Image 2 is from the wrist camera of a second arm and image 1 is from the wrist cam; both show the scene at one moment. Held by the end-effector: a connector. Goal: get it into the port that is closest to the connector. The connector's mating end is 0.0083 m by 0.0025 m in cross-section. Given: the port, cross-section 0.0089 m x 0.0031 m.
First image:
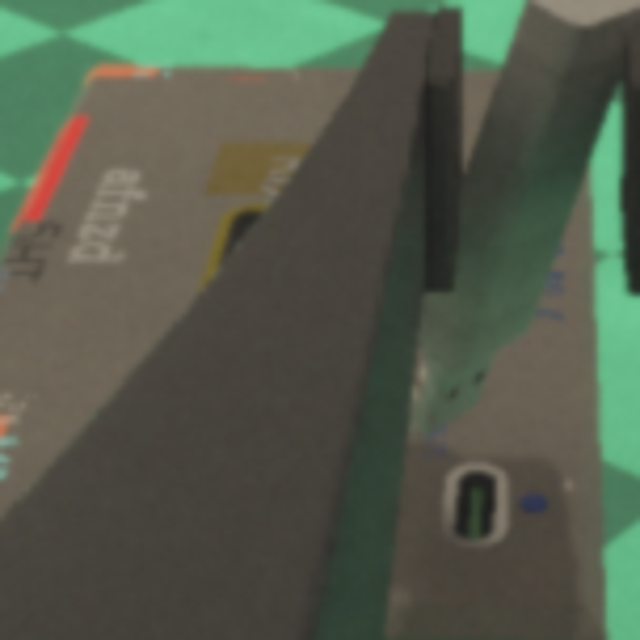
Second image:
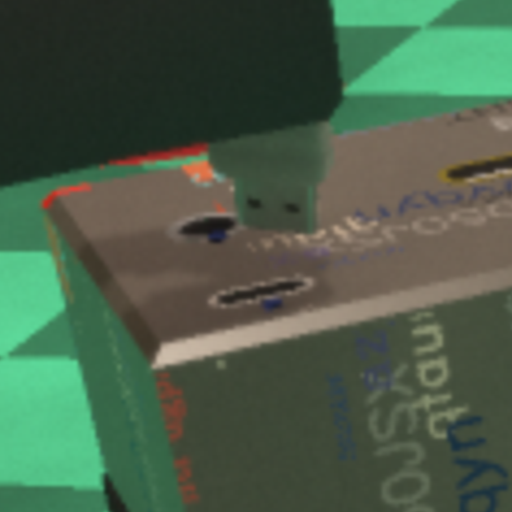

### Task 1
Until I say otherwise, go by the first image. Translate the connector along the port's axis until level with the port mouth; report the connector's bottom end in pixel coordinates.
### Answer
[439, 476]
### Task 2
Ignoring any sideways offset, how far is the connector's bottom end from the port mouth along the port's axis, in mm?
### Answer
5 mm
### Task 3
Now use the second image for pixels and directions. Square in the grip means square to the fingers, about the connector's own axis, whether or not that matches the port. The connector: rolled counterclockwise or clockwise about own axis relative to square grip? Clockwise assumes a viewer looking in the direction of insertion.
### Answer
Clockwise
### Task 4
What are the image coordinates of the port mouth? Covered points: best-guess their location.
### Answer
[261, 292]
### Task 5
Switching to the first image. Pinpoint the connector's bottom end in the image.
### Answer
[439, 413]
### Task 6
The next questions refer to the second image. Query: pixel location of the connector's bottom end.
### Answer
[279, 225]
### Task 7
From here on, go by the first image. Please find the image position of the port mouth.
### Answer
[475, 505]
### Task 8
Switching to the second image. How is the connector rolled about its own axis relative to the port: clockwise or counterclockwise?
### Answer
Clockwise
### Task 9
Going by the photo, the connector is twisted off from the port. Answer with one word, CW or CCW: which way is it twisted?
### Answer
CW
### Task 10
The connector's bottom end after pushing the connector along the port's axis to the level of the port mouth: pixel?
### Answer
[289, 275]
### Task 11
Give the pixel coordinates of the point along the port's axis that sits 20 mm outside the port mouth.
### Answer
[222, 97]
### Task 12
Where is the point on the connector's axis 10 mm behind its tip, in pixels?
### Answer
[269, 141]
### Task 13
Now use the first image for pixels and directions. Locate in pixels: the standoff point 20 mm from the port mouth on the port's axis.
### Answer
[476, 261]
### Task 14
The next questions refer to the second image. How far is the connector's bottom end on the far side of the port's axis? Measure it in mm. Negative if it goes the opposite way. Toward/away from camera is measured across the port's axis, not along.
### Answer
+3
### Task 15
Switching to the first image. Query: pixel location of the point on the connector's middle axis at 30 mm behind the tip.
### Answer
[565, 64]
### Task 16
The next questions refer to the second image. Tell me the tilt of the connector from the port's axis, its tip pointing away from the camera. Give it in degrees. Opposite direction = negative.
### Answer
+18
